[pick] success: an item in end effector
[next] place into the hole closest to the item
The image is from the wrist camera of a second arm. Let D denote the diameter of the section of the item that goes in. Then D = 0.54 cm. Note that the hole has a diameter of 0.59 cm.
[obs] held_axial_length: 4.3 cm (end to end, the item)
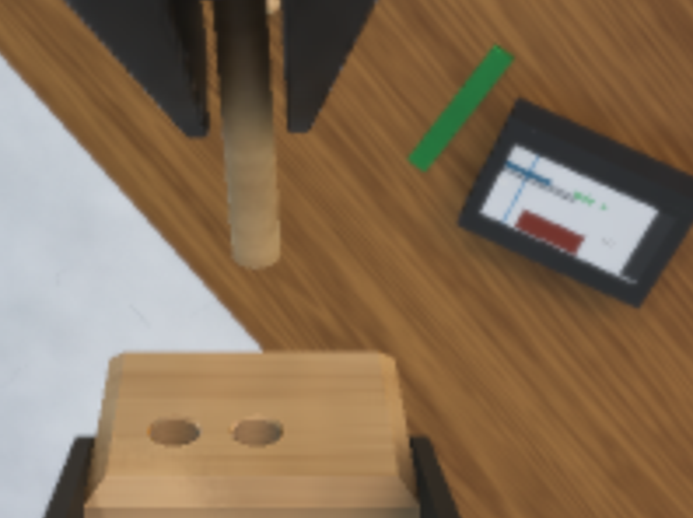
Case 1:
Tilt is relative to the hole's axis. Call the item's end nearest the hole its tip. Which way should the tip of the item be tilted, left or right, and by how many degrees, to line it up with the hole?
Left, 3 degrees

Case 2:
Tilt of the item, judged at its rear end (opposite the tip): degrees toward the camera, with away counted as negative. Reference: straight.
12°

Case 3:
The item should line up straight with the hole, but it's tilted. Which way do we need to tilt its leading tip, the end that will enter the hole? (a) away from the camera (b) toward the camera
b

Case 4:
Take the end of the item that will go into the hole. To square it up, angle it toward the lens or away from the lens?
Toward the lens

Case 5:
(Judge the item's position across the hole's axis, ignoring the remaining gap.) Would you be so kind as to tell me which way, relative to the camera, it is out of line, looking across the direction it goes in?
Toward the camera
